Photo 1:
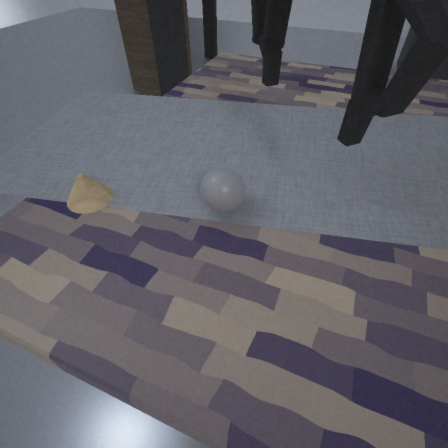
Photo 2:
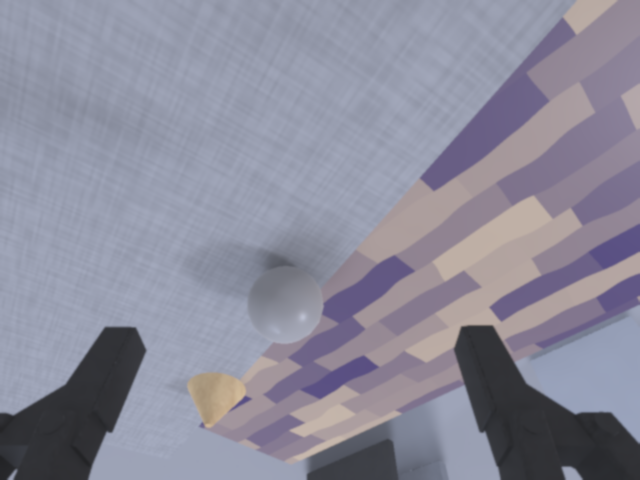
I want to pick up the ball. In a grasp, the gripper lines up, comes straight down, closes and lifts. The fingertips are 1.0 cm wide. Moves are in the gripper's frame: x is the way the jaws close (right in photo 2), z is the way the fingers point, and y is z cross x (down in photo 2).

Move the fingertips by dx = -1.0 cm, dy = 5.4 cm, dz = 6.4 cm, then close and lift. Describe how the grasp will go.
It's held firmly, and lifts cleanly.

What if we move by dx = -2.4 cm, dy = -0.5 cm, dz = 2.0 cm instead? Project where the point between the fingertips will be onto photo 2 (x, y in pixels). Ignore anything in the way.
[221, 273]

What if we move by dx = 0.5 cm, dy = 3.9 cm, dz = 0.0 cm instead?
[318, 412]

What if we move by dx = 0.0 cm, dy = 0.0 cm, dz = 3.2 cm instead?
[303, 260]
